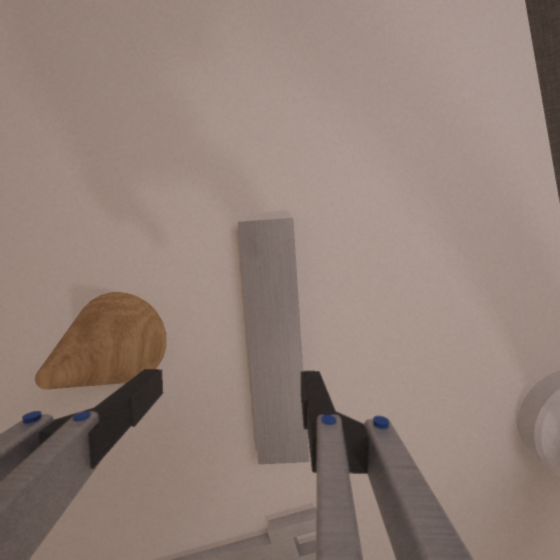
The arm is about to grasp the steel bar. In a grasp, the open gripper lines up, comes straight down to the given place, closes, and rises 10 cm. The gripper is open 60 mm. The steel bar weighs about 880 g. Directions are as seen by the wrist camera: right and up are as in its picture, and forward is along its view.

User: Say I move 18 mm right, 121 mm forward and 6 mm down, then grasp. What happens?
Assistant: It's held firmly, and lifts cleanly.
